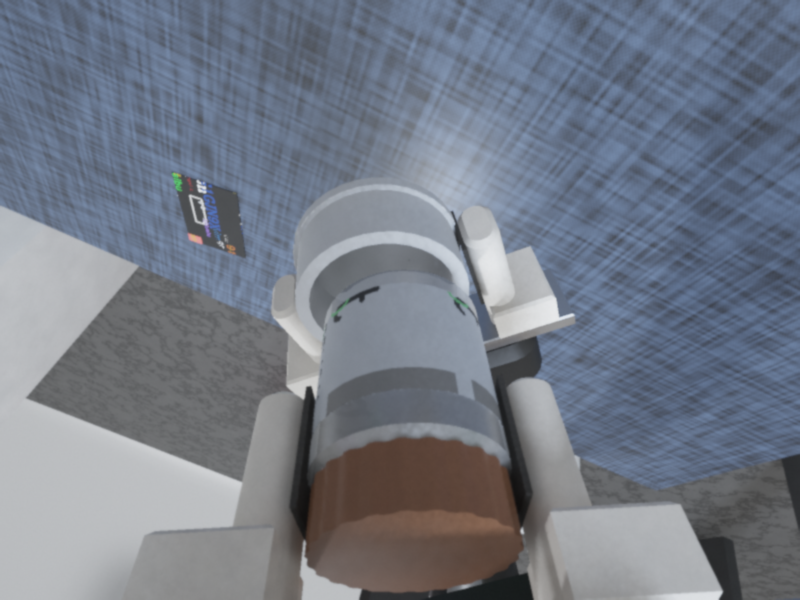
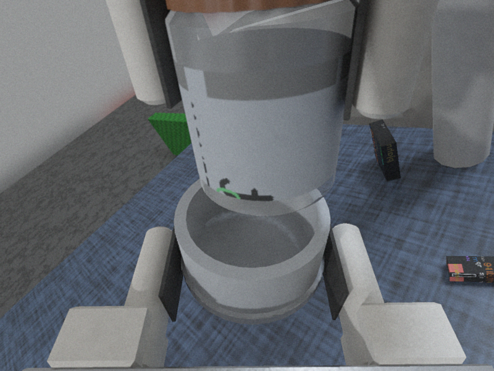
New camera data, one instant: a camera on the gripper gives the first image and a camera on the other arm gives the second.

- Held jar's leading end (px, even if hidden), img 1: [401, 323]
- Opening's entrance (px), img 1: [383, 301]
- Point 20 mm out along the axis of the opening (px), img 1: [390, 356]
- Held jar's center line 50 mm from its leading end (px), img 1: [412, 516]
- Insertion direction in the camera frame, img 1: [-0.11, -0.70, 0.70]
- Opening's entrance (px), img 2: [251, 210]
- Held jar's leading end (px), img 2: [266, 174]
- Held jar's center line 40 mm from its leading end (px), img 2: [260, 25]
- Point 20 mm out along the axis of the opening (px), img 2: [250, 161]
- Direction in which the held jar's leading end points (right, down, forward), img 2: [0.08, 0.79, 0.61]
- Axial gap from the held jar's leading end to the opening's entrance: 13 mm
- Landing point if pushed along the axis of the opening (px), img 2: [265, 204]
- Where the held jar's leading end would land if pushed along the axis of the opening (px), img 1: [395, 290]
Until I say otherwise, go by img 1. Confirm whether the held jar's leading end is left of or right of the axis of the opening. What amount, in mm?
Right, 4 mm
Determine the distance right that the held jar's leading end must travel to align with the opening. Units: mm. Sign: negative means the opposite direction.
-4
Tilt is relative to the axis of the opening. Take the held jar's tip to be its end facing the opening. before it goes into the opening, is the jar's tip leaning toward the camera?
no
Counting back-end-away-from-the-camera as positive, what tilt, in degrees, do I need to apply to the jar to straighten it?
3 degrees
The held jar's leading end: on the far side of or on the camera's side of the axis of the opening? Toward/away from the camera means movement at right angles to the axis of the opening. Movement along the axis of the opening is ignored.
Camera's side
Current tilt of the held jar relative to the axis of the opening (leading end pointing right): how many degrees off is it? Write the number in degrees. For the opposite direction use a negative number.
4
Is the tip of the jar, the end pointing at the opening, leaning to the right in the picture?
Yes
